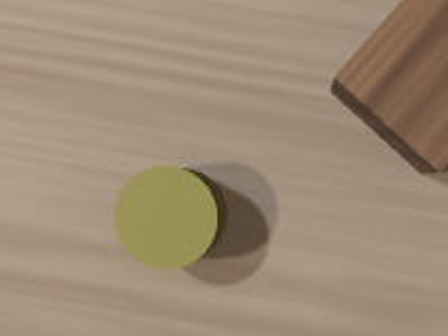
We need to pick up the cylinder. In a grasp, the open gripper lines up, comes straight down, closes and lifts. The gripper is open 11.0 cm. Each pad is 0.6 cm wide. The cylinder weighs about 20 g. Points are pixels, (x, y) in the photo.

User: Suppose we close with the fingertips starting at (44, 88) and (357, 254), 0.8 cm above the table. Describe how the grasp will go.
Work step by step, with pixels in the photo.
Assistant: Way in: clear.
The fingers overlap it by 2.5 cm from their tips.
They meet a corner or a slope.
That's too steep for friction to hold.
Answer: It slips out as the fingers close.
